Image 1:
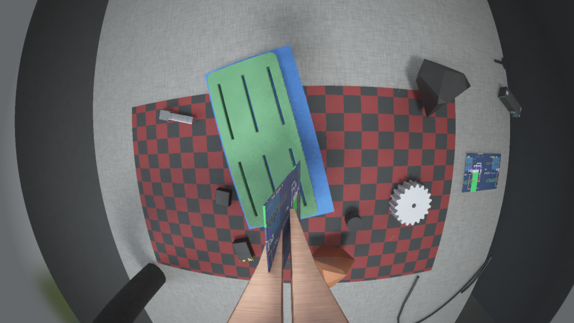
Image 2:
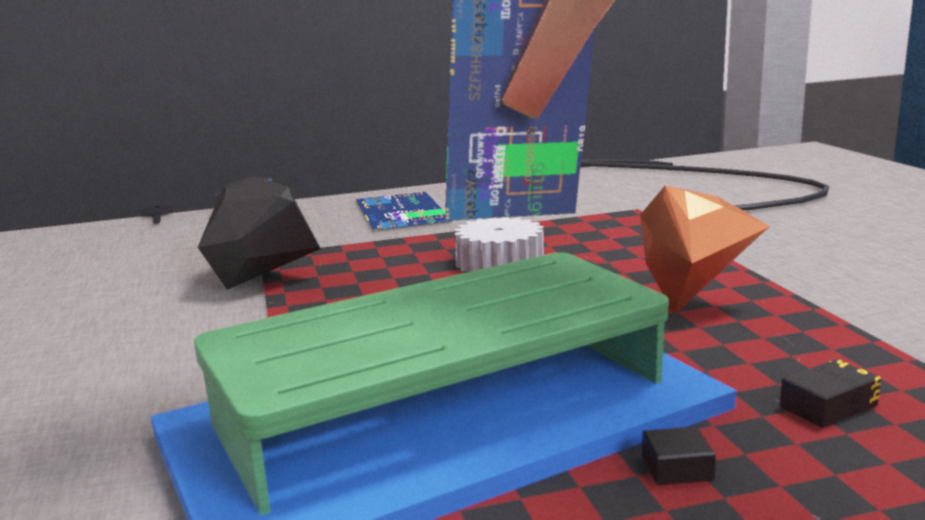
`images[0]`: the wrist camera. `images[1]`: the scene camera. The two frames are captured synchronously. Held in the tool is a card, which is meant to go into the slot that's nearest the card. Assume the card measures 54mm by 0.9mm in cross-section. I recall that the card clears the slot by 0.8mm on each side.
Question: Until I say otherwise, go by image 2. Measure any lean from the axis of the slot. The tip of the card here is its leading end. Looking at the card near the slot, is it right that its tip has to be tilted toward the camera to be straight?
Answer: Yes
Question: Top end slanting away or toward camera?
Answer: toward
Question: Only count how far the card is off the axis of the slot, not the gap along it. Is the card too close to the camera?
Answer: No.
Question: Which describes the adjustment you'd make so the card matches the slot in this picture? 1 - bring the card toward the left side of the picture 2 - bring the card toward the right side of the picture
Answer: 1
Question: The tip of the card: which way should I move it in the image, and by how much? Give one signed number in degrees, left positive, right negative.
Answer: -5°
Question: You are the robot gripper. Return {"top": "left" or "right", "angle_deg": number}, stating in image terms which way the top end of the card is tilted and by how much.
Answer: {"top": "right", "angle_deg": 5}
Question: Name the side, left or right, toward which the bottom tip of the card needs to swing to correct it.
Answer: right
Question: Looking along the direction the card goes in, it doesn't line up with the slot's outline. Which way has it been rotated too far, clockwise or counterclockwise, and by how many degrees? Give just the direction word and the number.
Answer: clockwise 15
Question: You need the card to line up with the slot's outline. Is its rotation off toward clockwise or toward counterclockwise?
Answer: It's off toward clockwise.
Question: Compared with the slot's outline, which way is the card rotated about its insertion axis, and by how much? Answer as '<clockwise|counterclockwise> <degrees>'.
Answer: clockwise 15
